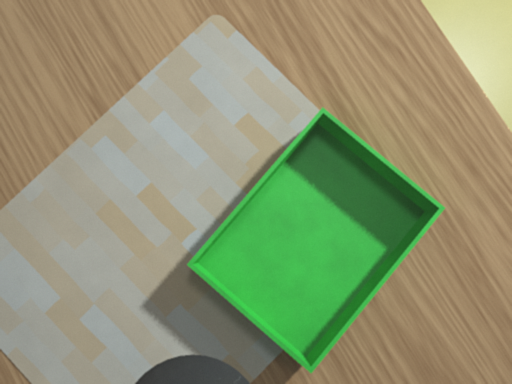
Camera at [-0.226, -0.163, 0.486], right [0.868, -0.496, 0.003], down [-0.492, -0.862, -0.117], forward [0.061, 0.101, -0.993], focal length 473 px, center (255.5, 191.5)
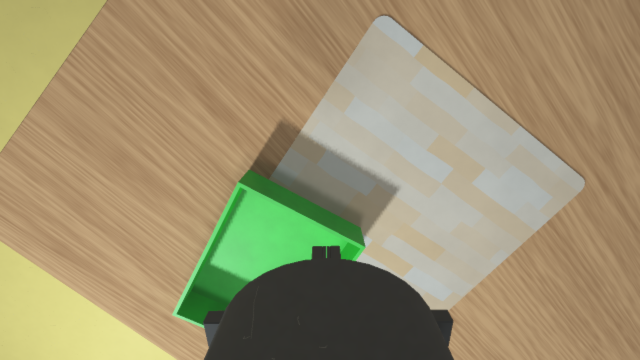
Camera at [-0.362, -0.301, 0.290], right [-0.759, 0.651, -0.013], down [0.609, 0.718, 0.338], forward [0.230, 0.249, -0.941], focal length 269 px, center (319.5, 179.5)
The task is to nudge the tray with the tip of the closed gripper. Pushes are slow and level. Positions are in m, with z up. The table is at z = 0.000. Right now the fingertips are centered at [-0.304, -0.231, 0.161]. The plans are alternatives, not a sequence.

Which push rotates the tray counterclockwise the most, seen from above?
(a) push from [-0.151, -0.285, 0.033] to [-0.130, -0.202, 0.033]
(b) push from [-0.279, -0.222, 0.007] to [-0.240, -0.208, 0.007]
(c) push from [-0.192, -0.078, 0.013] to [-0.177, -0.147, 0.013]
(a)
